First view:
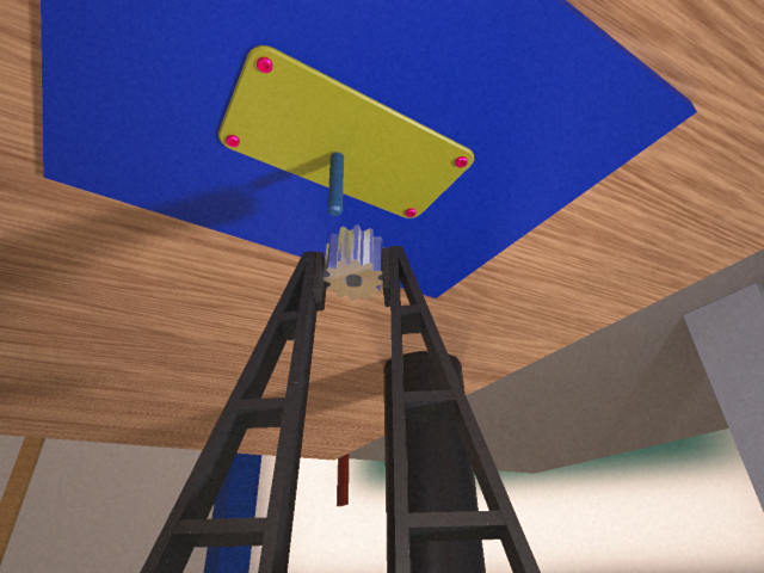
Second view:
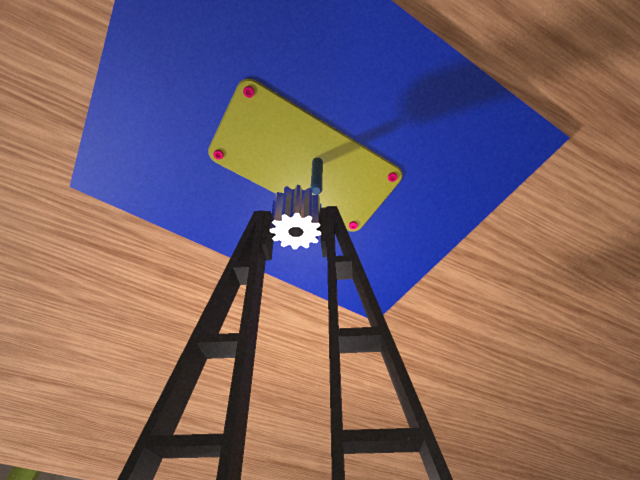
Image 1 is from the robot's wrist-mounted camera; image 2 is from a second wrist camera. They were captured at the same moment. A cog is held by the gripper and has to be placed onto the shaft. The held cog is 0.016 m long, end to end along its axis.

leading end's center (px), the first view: (355, 246)
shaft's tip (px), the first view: (334, 213)
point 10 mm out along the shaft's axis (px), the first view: (333, 235)
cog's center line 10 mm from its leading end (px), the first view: (354, 267)
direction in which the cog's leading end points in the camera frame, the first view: [0.00, -0.74, 0.67]
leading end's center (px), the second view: (297, 203)
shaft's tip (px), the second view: (316, 190)
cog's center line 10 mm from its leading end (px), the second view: (296, 220)
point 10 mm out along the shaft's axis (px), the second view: (315, 202)
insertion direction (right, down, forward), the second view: [0.01, -0.60, 0.80]
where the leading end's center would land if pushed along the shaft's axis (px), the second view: (299, 186)
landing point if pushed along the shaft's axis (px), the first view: (356, 216)
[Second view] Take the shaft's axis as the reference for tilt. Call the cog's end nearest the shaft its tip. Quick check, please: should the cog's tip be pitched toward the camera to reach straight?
No
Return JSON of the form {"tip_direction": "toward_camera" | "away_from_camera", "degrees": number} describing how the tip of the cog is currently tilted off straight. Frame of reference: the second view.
{"tip_direction": "toward_camera", "degrees": 11}
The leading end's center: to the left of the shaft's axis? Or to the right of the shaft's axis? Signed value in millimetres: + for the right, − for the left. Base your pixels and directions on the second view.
-7.6
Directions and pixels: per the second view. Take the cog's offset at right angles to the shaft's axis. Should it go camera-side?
No.
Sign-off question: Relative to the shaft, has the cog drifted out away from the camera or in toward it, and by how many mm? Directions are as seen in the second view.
In toward the camera, 1.2 mm
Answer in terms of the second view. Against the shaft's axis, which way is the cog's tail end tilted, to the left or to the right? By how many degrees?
right, 2°
